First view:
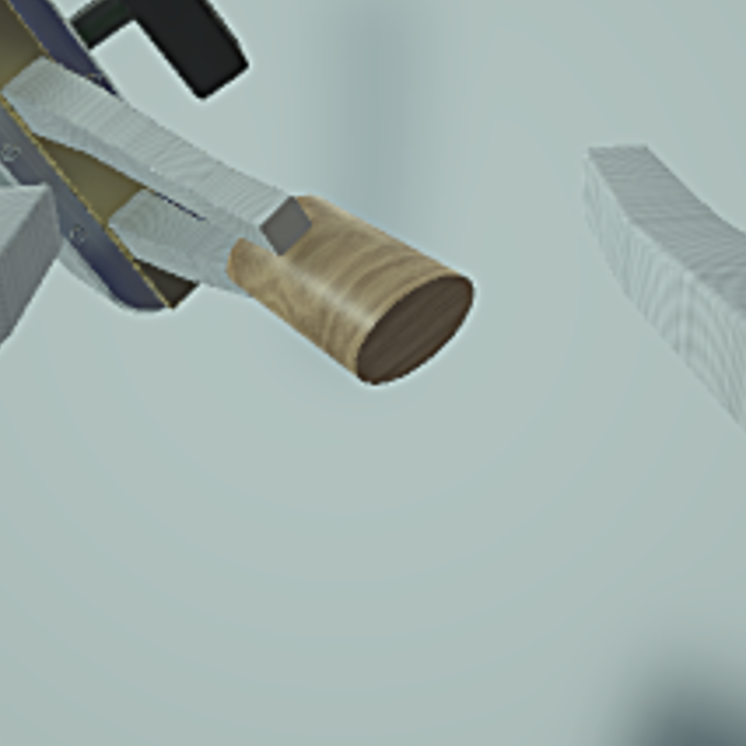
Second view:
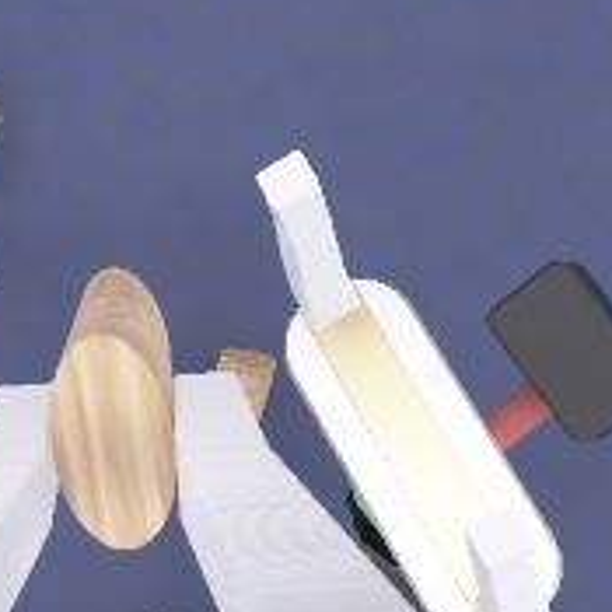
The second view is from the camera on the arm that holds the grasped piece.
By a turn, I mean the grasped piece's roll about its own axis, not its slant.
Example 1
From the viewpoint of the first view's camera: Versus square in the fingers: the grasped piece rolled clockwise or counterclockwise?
clockwise

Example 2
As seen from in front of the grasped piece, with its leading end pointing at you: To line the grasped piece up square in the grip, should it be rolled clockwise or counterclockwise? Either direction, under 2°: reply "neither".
counterclockwise

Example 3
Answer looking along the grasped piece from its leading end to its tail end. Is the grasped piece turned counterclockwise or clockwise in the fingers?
clockwise
